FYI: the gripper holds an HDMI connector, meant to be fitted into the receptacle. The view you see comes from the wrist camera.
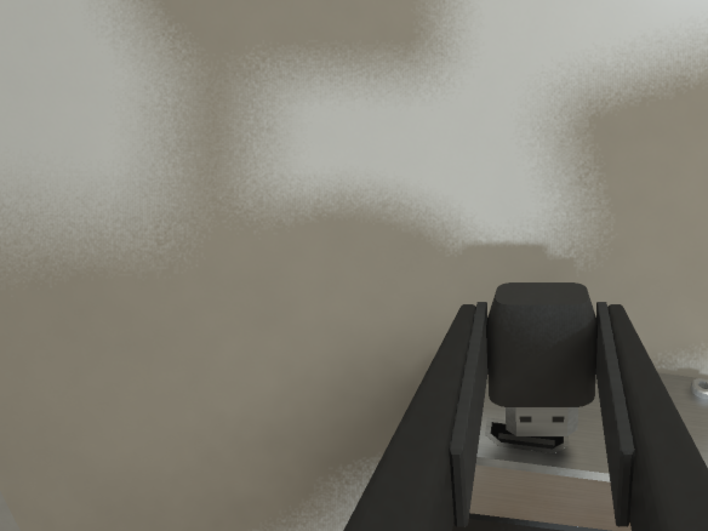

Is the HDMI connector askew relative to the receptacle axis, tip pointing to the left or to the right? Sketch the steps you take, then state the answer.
Tip at (541, 428)
30 mm back along its center line: (541, 295)
If it were straight, that would be at (567, 299)
The difference has a component of 25.8 px to the left
At about 5.66 px/mm, that's 25.8 / 5.66 = 4.6 mm
Its rear end leans asin(4.6 / 30) = 9° that way, so its tip points to the right
Answer: Right

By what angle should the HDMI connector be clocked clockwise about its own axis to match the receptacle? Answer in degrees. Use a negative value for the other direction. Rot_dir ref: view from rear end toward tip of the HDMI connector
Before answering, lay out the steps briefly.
Across its tip, its midline runs from (506, 428) to (577, 428)
Matched to the receptacle, that would run from (506, 428) to (577, 429)
So it's rolled about 1° anticlockwise
Answer: 1
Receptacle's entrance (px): (527, 436)
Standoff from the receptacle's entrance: 2.5 mm
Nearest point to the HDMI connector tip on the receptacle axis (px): (529, 426)
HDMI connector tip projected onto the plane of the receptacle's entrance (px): (540, 438)
